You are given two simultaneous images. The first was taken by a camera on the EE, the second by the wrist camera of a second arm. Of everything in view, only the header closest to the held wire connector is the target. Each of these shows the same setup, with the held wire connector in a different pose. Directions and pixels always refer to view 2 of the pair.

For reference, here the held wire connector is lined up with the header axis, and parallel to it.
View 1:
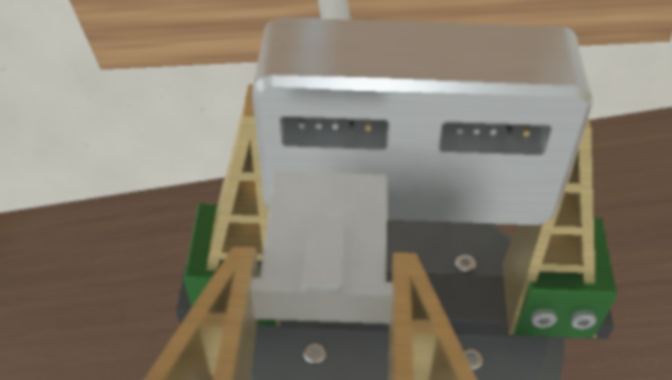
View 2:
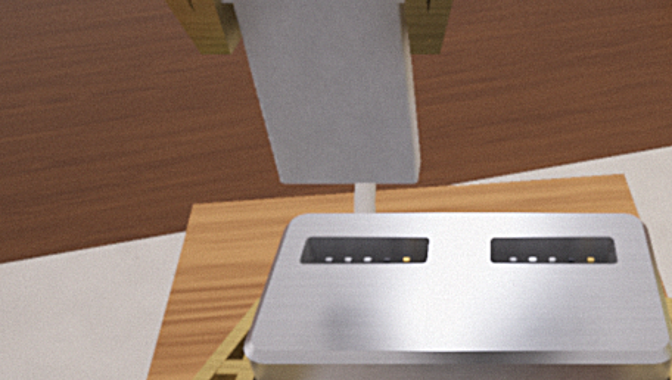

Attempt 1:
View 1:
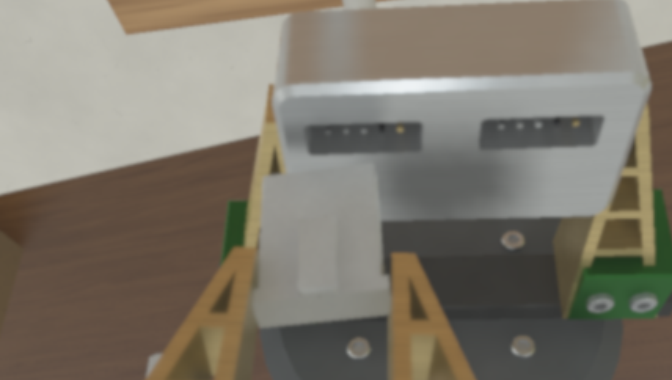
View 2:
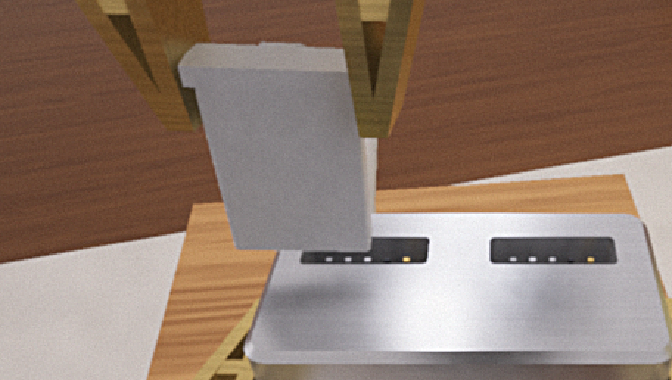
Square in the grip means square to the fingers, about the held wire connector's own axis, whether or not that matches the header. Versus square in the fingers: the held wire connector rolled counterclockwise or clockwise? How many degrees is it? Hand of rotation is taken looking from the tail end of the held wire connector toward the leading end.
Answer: Counterclockwise, 8 deg

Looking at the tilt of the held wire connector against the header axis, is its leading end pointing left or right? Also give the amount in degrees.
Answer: Left, 4 deg

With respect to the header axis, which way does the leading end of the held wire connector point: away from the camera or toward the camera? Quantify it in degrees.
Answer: Toward, 1 deg

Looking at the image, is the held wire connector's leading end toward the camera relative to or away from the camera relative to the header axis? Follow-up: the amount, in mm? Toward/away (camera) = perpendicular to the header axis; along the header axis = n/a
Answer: Toward, 1.6 mm

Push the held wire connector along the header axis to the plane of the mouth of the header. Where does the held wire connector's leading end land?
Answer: (313, 267)
